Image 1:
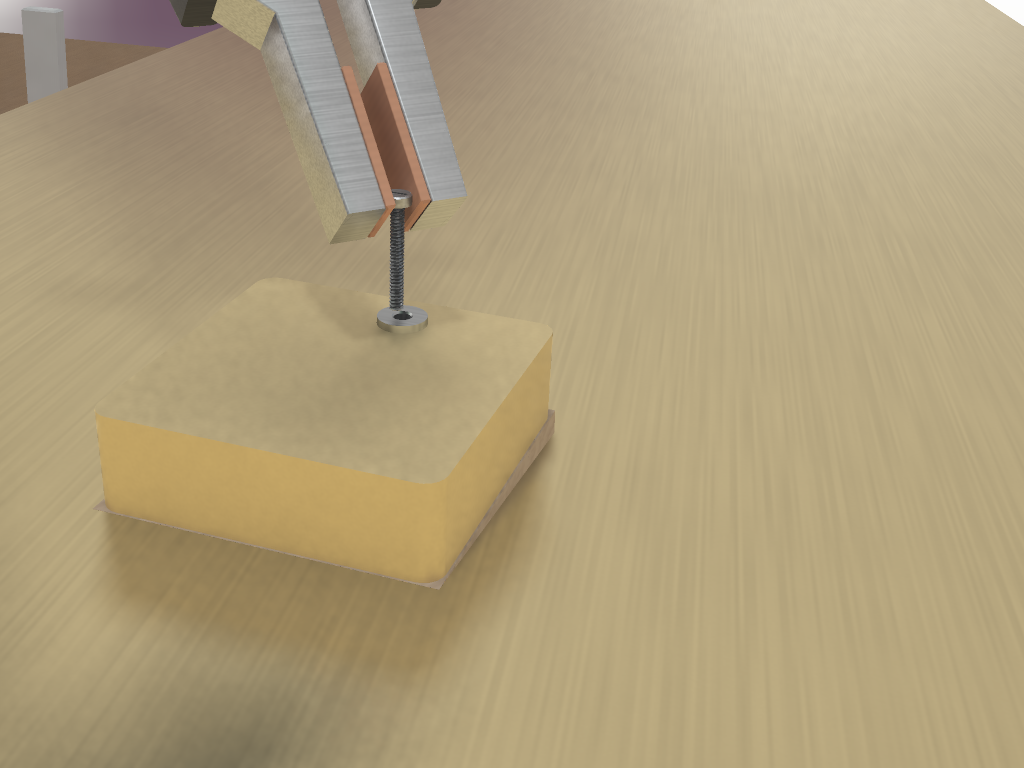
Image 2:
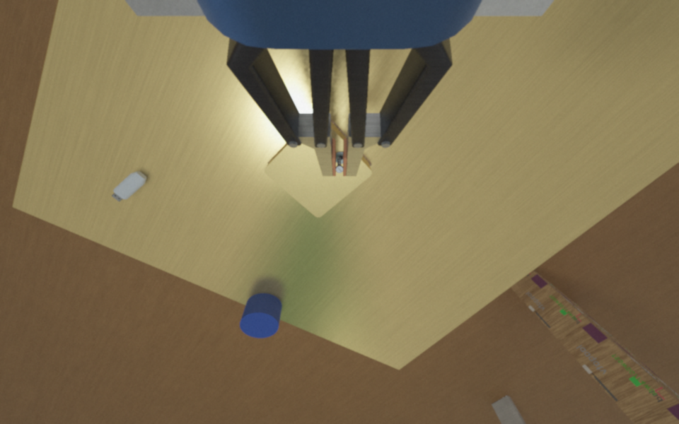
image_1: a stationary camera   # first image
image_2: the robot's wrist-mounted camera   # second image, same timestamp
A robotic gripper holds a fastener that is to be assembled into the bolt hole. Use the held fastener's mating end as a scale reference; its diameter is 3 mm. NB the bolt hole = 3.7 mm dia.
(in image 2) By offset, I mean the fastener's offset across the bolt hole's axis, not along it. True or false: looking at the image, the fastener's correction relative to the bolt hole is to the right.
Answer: True
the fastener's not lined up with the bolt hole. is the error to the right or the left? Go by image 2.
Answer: to the left
